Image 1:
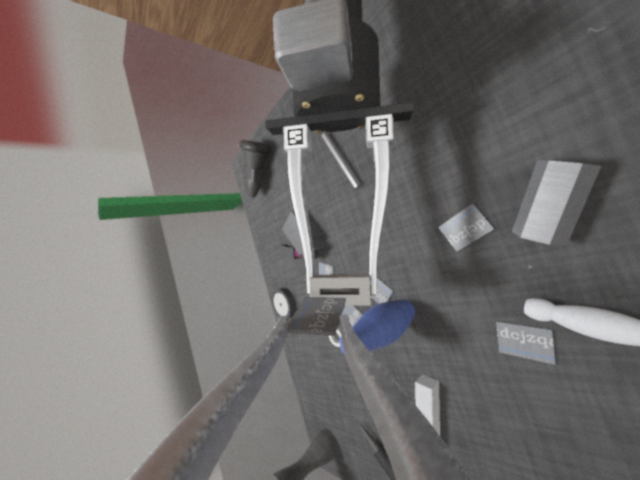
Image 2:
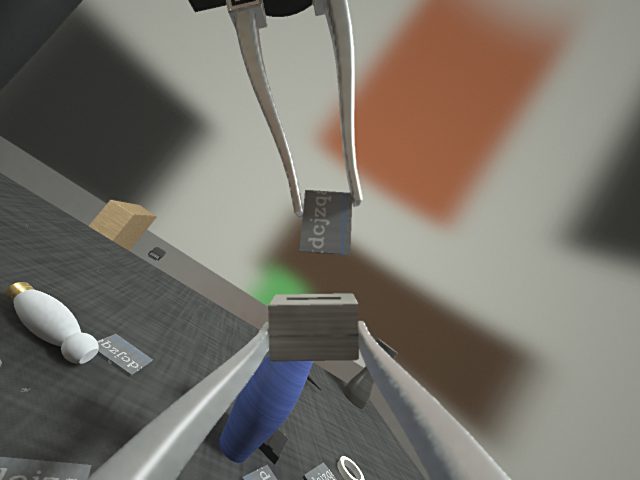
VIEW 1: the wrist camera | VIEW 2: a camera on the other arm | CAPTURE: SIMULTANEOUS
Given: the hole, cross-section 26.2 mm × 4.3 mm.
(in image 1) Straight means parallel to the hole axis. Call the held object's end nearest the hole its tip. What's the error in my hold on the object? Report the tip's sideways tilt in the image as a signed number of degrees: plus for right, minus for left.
4°
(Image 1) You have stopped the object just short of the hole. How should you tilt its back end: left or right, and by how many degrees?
Right, 4°
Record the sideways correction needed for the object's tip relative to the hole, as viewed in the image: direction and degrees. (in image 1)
Left, 4°
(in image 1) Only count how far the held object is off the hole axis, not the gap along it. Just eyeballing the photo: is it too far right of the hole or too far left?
It's too far left.
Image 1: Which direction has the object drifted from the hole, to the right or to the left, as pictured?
It has drifted to the left.
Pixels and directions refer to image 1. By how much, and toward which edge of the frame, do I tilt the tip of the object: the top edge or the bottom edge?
18° toward the bottom edge
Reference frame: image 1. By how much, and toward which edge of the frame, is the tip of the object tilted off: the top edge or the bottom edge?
18° toward the top edge
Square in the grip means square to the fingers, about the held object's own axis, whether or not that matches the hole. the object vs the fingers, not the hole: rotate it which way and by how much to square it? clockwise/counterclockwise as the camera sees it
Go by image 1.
clockwise, 5°
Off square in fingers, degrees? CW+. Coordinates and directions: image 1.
-5°
